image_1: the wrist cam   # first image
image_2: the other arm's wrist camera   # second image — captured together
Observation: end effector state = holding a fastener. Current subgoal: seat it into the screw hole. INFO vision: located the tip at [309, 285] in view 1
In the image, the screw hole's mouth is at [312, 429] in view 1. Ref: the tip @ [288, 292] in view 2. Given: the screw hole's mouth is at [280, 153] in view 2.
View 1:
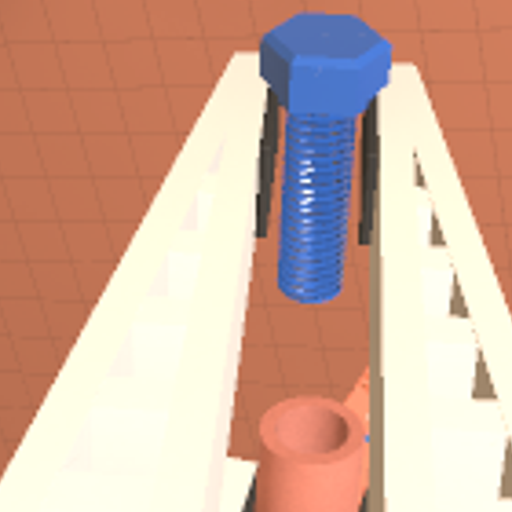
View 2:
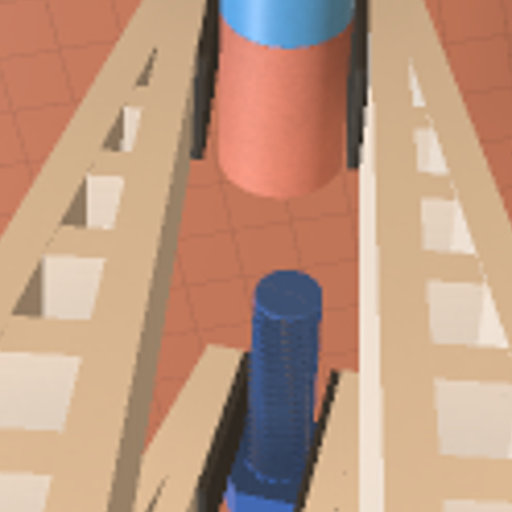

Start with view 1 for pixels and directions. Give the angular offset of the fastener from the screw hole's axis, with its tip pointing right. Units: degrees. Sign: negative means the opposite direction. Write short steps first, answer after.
Tip at [309, 285]
30 mm back along its center line: [325, 59]
If it were straight, that would be at [326, 52]
The difference has a component of 0.1 px left
At about 9.05 px/mm, that's 0.1 / 9.05 = 0.0 mm
Its tail end leans asin(0.0 / 30) = 0° that way
Answer: 0
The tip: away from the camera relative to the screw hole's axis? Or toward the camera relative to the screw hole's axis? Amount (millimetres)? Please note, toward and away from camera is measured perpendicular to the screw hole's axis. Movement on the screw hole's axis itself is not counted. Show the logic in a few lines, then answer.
View 1: tip at [309, 285], screw hole at [312, 429]
View 2: tip at [288, 292], screw hole at [280, 153]
Let g be the gap along the axis, d the offset away from view 1's camera, and s the offset to the right in view 1
s ≈ -1.6 mm
In view 1 it looks 16.3 mm out along the axis: 0.79 g + 0.61 d = 16.3
In view 2 it looks 15.4 mm out along the axis: 0.73 g - 0.67 d - 0.13 s = 15.4
Solving: g = 20.7 mm, d = -0.1 mm
Answer: 0.1 mm toward
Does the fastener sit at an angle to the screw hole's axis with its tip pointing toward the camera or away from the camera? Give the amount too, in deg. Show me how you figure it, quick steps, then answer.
If it were straight, the fastener would be seen about 58° from end-on
It's seen about 54° from end-on
Its tail end leans 58 - 54 = 4° toward the camera, so its tip points away from the camera
Answer: 4° away
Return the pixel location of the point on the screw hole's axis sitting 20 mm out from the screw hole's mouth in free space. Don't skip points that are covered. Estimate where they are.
[322, 290]
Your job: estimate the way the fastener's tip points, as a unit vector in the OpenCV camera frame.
[-0.07, 0.91, 0.41]
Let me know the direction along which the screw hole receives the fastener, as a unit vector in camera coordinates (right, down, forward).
[-0.07, 0.94, 0.34]
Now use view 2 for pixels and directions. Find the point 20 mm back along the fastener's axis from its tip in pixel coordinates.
[280, 417]
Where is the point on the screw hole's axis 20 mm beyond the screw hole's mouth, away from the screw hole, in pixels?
[275, 285]
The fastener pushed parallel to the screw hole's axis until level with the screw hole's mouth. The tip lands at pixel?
[295, 156]
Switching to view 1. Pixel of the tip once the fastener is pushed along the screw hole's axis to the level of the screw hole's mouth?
[299, 429]
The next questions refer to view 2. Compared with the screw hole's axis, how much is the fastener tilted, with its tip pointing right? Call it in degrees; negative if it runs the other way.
1
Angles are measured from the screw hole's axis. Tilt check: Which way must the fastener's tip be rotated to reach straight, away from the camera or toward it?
The tip must be rotated 4° toward the camera.
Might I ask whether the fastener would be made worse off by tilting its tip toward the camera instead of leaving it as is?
No
